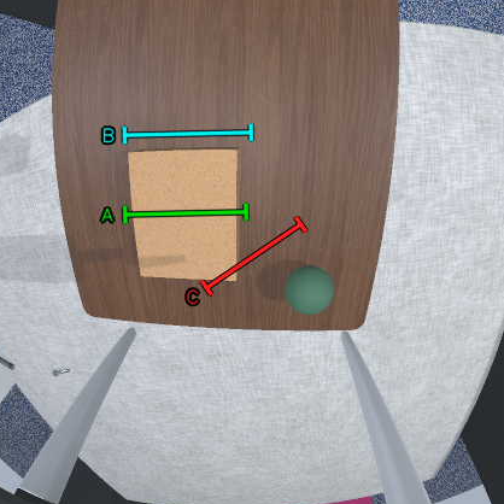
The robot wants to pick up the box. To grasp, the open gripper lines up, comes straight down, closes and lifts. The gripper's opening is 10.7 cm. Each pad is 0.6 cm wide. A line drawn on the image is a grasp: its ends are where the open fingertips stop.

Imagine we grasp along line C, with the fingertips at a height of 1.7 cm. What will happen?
A finger catches its edge, and pushes it aside.
